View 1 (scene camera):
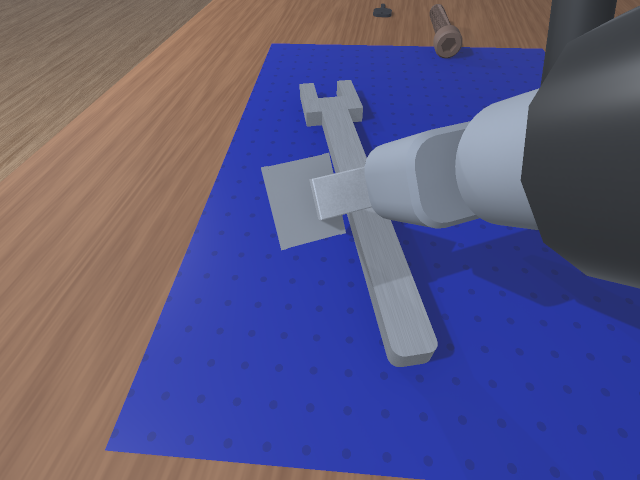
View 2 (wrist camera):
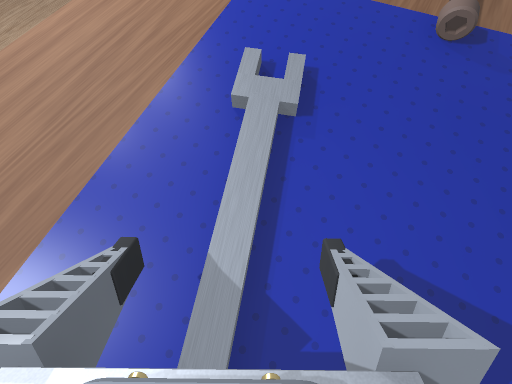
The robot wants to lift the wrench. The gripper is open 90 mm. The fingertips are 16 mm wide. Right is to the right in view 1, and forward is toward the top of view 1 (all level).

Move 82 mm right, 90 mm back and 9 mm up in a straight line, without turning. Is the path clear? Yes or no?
Yes
